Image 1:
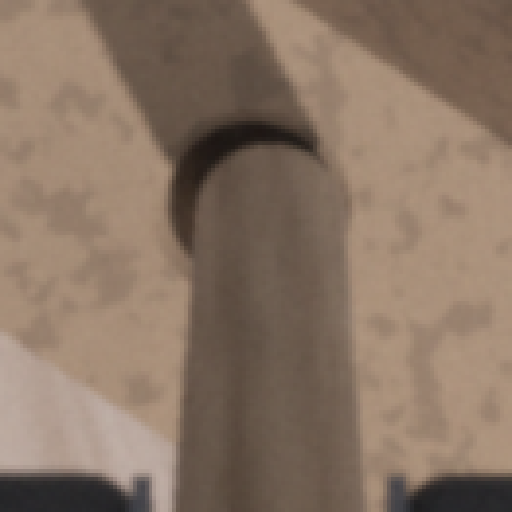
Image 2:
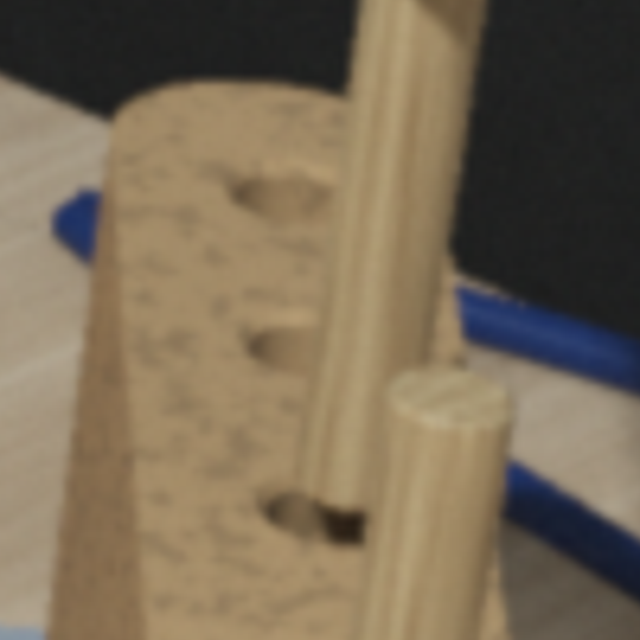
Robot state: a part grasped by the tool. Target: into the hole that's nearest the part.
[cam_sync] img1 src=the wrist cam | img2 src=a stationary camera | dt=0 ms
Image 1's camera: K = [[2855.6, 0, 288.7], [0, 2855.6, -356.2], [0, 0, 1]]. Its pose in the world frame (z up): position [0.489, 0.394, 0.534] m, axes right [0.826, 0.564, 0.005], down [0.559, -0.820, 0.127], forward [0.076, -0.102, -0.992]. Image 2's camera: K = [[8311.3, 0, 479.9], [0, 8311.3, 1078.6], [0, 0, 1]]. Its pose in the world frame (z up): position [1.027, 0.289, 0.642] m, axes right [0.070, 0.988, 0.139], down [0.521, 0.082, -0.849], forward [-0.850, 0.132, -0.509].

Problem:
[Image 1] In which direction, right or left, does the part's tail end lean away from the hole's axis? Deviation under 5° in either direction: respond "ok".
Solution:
ok
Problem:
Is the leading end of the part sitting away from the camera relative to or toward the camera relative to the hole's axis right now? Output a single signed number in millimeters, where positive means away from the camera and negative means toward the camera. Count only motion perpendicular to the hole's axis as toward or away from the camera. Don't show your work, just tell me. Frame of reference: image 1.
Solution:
-0.4
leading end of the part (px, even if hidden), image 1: [270, 214]
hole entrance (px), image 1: [251, 207]
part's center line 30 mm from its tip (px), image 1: [269, 434]
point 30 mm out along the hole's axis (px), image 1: [245, 422]
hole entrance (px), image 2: [334, 509]
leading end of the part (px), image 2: [351, 487]
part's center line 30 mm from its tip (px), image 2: [410, 92]
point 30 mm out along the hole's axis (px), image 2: [392, 115]
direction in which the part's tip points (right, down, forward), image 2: [-0.14, 0.85, 0.51]
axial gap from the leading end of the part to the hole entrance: 2.1 mm
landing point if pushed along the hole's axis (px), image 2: [347, 514]
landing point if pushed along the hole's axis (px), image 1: [270, 201]
